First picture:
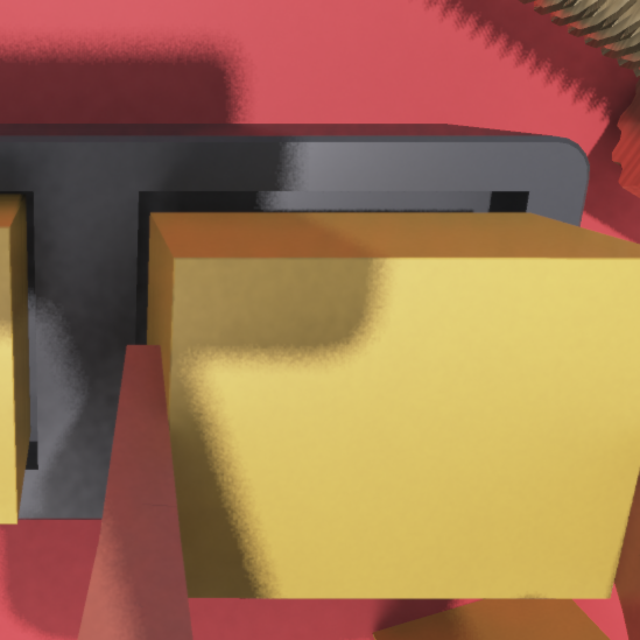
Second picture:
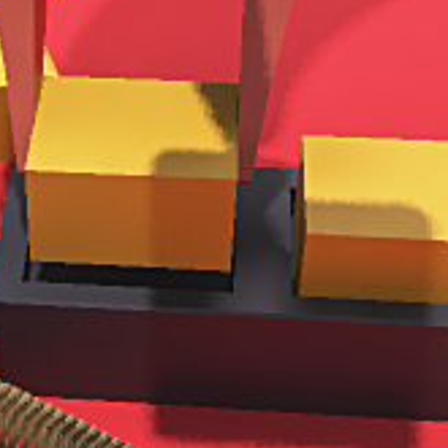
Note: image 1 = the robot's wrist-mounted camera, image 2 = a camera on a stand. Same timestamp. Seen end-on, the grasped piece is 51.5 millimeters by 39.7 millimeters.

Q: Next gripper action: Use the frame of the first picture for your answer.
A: It's lined up and straight, so guide it straight in.
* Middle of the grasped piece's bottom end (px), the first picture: [326, 352]
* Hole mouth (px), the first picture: [320, 337]
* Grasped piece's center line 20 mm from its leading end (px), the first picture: [373, 403]
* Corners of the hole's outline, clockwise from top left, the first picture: [138, 191], [529, 191], [484, 470], [132, 469]
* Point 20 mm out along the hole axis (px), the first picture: [364, 384]
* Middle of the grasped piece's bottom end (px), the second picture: [134, 215]
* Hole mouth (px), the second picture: [132, 231]
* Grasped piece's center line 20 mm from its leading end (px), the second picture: [135, 157]
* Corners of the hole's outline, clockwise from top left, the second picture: [40, 176], [236, 185], [233, 292], [21, 281]
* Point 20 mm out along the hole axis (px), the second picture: [132, 174]
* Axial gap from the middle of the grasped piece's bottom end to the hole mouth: 5.4 mm
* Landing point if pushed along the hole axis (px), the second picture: [134, 230]
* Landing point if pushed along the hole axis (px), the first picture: [316, 341]
